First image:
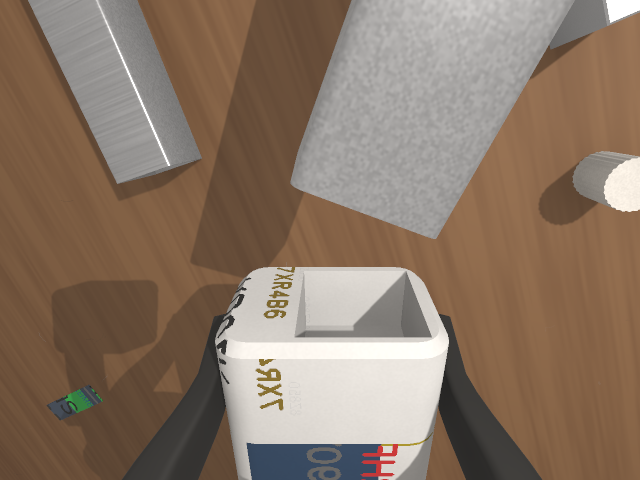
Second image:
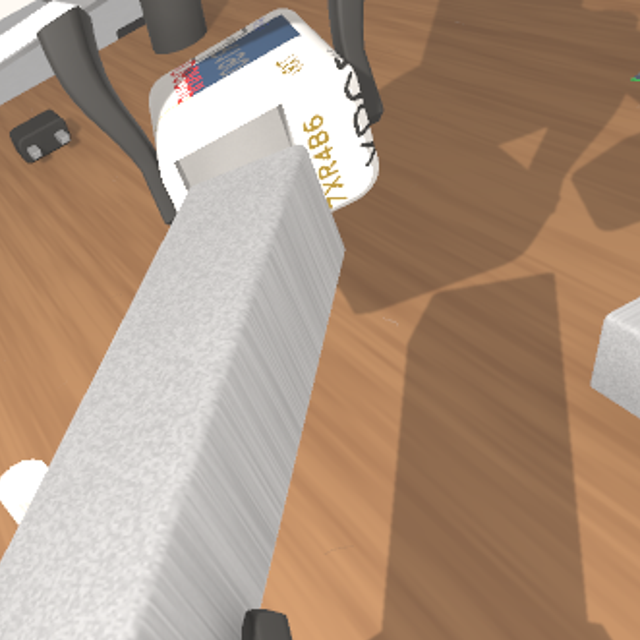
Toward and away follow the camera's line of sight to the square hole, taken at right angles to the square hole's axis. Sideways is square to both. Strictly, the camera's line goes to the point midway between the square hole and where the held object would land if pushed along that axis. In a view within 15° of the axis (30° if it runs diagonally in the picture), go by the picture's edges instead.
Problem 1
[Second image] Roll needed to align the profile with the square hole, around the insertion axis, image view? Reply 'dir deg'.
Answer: cw 2
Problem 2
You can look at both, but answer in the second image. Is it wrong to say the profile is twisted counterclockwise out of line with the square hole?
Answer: No
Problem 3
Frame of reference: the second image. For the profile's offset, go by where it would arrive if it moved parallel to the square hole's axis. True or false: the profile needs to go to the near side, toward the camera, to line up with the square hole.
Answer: False
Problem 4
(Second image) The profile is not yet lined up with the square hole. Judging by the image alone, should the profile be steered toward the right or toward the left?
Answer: Toward the left
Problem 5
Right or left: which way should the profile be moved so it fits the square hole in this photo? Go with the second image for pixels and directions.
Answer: left
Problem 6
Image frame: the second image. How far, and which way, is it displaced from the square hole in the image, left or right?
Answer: 0.9 mm right
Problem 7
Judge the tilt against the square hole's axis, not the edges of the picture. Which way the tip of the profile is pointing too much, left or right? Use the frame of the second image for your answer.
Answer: It points too much to the right.
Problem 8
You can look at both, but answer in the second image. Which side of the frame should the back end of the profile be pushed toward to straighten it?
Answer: Right
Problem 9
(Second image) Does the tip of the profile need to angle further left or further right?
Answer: Further left
